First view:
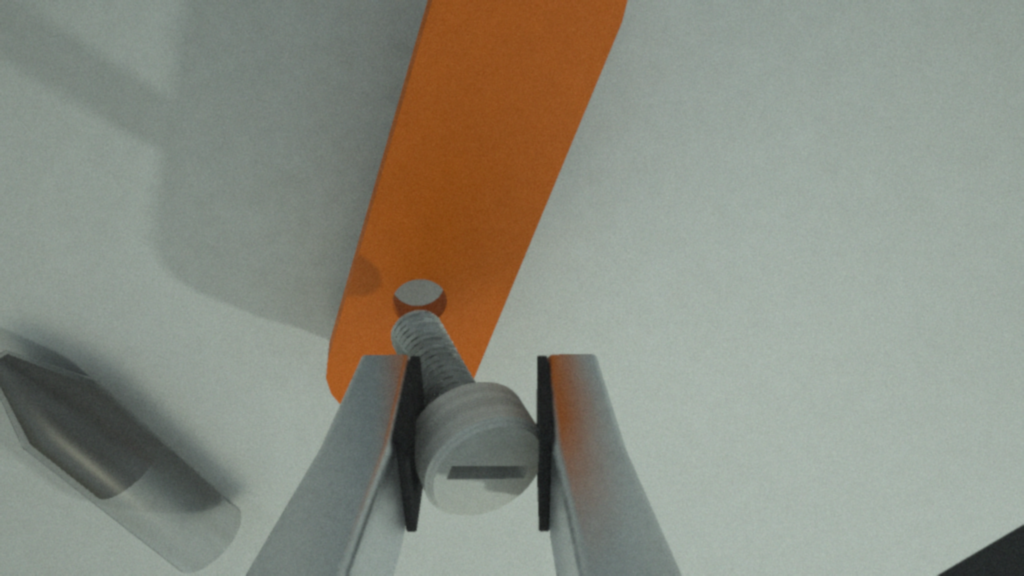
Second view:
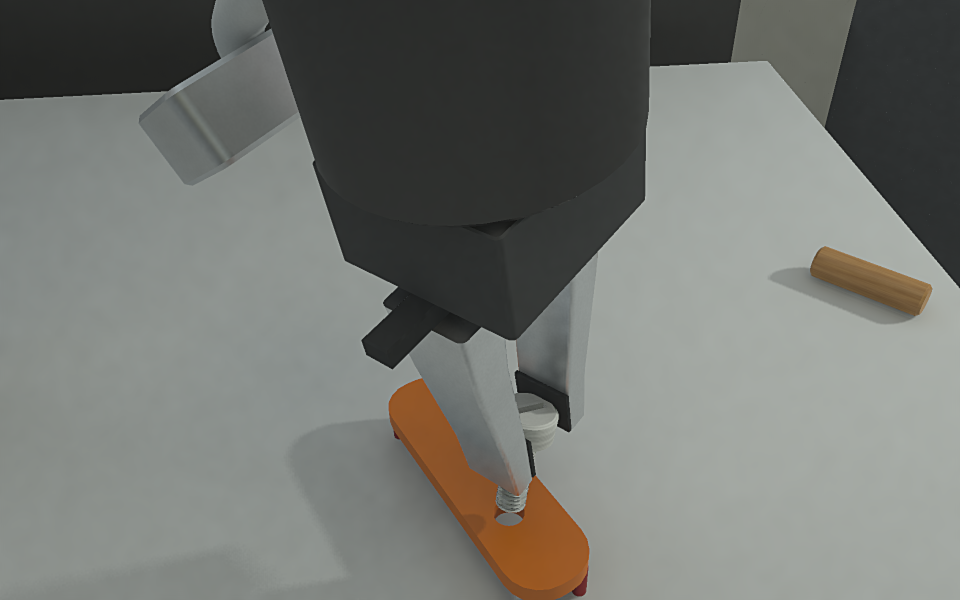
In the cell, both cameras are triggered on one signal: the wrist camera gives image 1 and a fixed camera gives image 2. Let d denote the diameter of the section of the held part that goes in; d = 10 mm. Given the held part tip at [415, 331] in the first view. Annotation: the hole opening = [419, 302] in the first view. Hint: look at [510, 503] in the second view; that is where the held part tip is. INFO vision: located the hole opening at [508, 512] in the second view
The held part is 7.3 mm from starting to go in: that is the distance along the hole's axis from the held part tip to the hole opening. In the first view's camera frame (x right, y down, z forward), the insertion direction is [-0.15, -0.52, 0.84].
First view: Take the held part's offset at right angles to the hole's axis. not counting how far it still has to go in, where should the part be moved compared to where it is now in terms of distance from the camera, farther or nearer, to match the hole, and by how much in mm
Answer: nearer, 1.5 mm

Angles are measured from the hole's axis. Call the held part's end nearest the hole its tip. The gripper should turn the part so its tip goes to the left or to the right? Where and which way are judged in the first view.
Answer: So the tip goes to the right.

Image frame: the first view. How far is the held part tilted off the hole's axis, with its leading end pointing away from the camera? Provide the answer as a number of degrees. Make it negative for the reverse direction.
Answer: 0

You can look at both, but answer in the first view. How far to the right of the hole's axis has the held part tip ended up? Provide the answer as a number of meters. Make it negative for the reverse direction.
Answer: -0.0011

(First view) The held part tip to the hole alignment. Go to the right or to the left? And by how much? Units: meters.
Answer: 0.0011 m right
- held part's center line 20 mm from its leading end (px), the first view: [450, 397]
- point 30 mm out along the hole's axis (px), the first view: [428, 406]
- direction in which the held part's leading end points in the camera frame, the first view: [-0.39, -0.49, 0.78]
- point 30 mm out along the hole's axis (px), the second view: [508, 452]
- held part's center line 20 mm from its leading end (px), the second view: [519, 454]
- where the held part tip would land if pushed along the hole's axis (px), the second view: [510, 517]
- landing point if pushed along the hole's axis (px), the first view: [414, 309]
